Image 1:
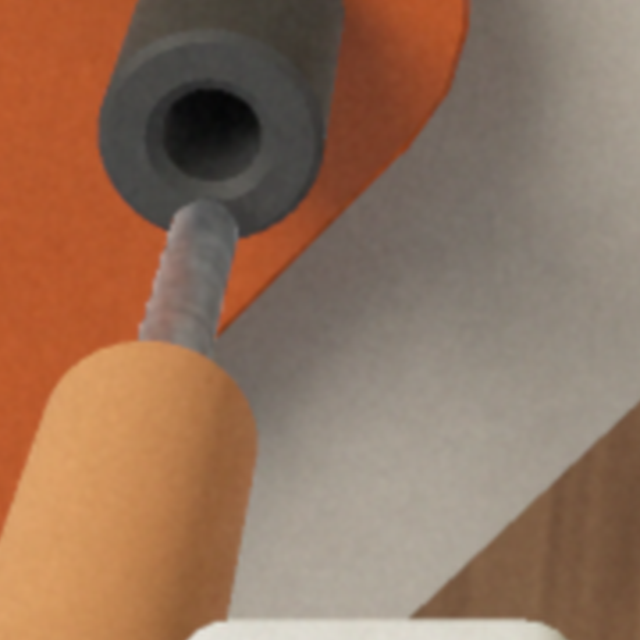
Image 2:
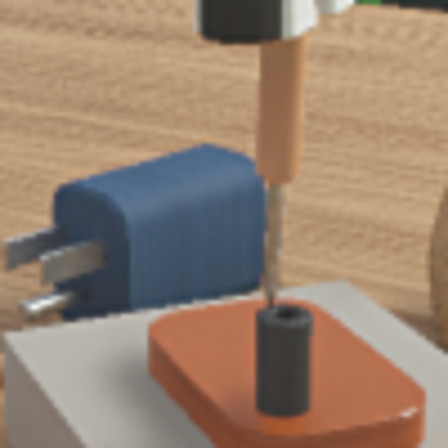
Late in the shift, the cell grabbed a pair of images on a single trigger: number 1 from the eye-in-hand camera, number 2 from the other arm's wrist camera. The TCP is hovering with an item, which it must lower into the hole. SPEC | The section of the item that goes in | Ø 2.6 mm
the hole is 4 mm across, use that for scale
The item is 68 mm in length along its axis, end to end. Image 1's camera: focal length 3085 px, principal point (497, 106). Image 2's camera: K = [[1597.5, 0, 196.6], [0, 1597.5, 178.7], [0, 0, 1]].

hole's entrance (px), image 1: (210, 140)
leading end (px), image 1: (213, 199)
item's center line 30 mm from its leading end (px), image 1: (125, 533)
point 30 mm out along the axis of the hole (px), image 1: (122, 495)
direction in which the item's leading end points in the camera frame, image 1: [0.00, -0.31, 0.95]
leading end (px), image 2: (269, 309)
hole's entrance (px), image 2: (284, 313)
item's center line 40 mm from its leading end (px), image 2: (283, 64)
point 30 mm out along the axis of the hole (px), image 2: (287, 129)
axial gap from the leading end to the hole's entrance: 0.2 mm
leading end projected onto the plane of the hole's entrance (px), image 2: (269, 310)
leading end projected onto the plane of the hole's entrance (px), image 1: (213, 197)

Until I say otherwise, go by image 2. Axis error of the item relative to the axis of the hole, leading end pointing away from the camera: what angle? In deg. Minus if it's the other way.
1

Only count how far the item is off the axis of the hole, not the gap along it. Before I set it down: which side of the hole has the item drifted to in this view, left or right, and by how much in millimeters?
Left, 2.3 millimeters

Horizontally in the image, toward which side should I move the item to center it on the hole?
The right.

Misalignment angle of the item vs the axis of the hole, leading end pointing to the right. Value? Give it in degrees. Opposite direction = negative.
-2

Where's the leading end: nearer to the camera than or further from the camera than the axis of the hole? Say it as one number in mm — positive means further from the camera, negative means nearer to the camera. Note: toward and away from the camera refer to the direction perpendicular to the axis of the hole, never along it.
0.8

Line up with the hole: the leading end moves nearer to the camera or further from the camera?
nearer
